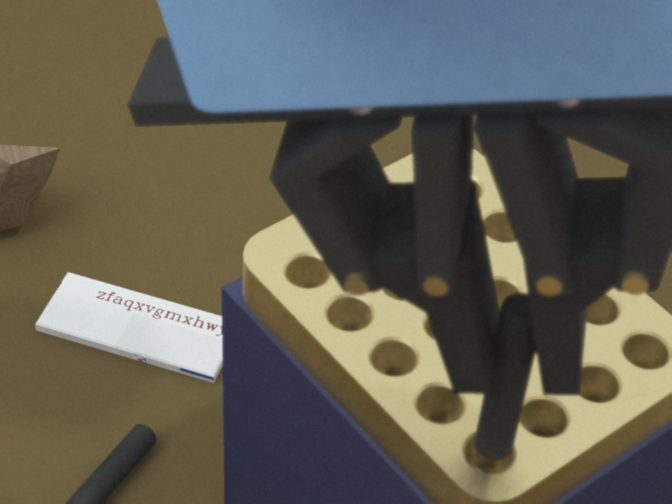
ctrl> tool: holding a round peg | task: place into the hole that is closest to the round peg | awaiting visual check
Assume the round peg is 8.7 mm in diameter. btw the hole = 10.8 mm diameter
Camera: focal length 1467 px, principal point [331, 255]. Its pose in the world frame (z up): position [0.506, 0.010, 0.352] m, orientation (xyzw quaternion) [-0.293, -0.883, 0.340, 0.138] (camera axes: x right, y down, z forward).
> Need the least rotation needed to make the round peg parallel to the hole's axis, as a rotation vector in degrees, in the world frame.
[0, 0, 0]

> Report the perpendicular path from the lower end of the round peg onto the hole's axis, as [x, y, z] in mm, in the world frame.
[0.7, -0.2, 0.0]

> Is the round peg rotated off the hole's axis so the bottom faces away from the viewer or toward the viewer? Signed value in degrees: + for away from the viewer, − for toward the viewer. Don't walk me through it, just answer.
0

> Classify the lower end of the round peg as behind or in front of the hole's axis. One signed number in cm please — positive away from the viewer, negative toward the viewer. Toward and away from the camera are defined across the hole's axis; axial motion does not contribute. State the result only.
0.05

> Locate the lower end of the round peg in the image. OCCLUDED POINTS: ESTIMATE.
[493, 447]

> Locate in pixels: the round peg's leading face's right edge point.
[507, 450]

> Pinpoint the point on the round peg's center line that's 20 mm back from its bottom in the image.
[505, 391]

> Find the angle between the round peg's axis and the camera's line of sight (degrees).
37

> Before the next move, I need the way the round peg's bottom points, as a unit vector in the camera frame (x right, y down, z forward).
[-0.05, 0.68, 0.73]

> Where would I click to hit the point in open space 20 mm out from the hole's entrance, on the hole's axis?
[501, 396]

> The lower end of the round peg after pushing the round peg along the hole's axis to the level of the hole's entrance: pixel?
[492, 450]
